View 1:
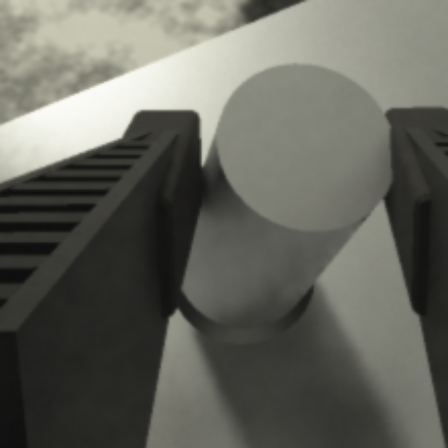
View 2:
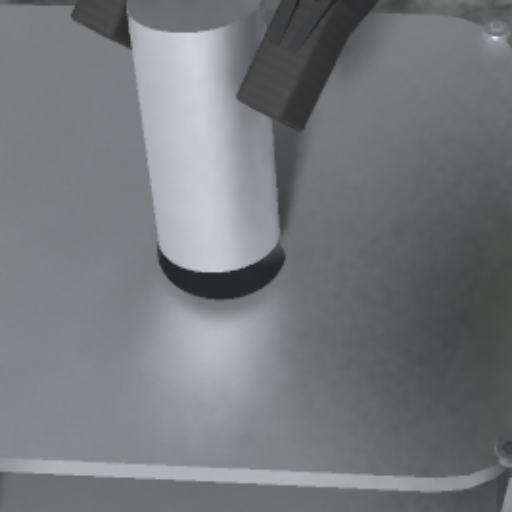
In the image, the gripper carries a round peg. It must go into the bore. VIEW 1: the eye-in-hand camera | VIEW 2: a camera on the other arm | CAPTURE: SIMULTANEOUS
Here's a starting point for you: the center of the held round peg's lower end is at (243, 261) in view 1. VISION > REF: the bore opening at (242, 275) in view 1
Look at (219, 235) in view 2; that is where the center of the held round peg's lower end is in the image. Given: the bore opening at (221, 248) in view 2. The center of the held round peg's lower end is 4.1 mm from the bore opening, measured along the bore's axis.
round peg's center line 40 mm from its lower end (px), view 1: (296, 164)
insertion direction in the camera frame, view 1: [-0.03, 0.56, 0.83]
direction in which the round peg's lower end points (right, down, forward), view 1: [-0.21, 0.40, 0.89]
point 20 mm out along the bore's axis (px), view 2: (218, 173)
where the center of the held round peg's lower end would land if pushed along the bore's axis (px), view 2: (219, 250)
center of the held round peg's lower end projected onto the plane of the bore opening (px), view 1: (243, 272)
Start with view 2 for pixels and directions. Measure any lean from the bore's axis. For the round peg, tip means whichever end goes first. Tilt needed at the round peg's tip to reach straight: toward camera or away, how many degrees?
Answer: Away, 13.7°
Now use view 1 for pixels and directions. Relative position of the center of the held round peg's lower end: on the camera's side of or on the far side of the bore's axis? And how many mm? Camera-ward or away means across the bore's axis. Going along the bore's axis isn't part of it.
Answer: far side, 0.5 mm
